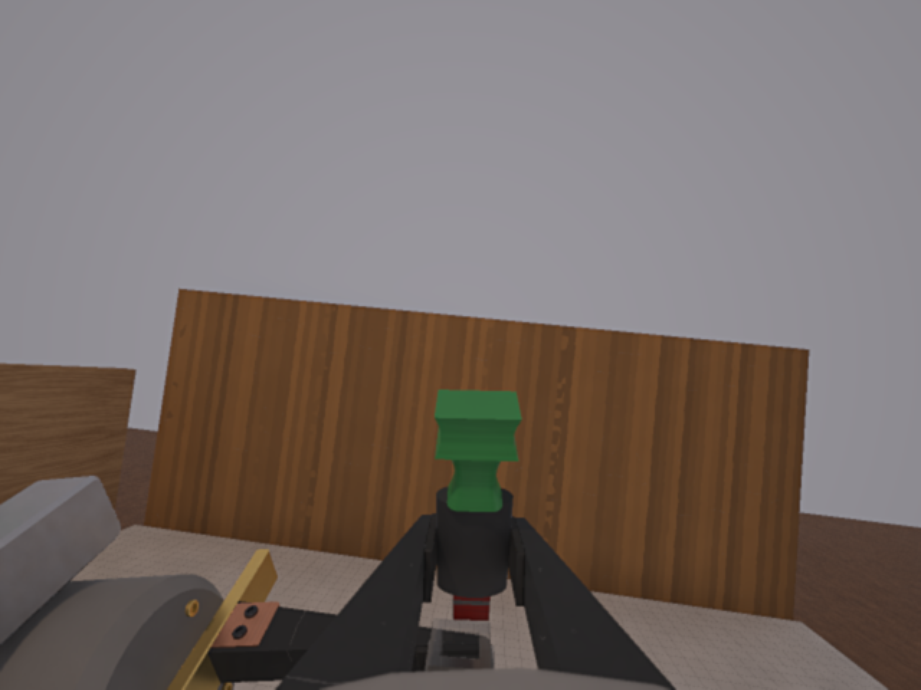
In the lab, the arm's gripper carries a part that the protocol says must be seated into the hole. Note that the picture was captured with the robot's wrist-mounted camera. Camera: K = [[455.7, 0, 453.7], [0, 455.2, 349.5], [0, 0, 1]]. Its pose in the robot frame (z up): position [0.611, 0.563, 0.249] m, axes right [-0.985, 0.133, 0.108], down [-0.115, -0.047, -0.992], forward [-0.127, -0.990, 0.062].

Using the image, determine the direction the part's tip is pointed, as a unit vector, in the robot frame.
[-0.15, -0.42, -0.90]

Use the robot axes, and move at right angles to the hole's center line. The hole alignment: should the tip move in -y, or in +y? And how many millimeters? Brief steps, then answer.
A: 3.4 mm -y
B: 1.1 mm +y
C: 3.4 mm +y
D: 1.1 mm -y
Move right ≈ -2.6 mm, along [-0.98, 0.18, 0.07]
Move away from the camera ≈ -4.3 mm, along [-0.13, -0.91, 0.39]
y: -2.6 × 0.18 + -4.3 × -0.91 = 3.4 mm
Answer: C

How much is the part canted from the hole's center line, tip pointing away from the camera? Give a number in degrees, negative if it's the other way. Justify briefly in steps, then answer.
Tip at [470, 609]
50 mm back along its center line: [475, 462]
If it were straight, that would be at [476, 455]
The difference has a component of 6.3 px toward the camera
At about 2.27 px/mm, that's 6.3 / 2.27 = 2.8 mm
Its tail end leans asin(2.8 / 50) = 3° that way, so its tip points away from the camera
Answer: 3

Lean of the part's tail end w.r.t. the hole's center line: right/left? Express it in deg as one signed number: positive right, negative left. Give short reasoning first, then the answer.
Tip at [470, 609]
50 mm back along its center line: [475, 462]
If it were straight, that would be at [476, 455]
The difference has a component of 0.7 px left
At about 4.12 px/mm, that's 0.7 / 4.12 = 0.2 mm
Its tail end leans asin(0.2 / 50) = 0° that way
Answer: 0

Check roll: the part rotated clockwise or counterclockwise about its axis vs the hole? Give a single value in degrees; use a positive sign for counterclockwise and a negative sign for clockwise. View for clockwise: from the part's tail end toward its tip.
2

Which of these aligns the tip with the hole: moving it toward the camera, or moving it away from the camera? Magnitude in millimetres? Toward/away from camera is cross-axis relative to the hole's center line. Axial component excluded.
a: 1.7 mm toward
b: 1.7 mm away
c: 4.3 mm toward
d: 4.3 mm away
c

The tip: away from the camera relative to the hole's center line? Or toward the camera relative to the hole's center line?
Away

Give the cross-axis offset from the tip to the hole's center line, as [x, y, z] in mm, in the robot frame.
[3.1, 3.5, -1.9]

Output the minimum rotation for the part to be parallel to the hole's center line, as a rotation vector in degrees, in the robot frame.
[3, -1, 0]

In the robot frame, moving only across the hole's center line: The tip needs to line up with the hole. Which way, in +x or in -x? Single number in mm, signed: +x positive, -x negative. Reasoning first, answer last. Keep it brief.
Move right ≈ -2.6 mm, along [-0.98, 0.18, 0.07]
Move away from the camera ≈ -4.3 mm, along [-0.13, -0.91, 0.39]
x: -2.6 × -0.98 + -4.3 × -0.13 = 3.1 mm
Answer: 3.1
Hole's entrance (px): [460, 642]
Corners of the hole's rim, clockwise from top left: [442, 628], [479, 631], [479, 657], [440, 654]
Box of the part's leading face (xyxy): [453, 597, 488, 621]
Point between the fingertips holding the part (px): [472, 536]
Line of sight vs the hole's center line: 38 deg
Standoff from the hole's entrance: 7.6 mm
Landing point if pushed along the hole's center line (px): [470, 629]
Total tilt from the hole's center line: 3 deg
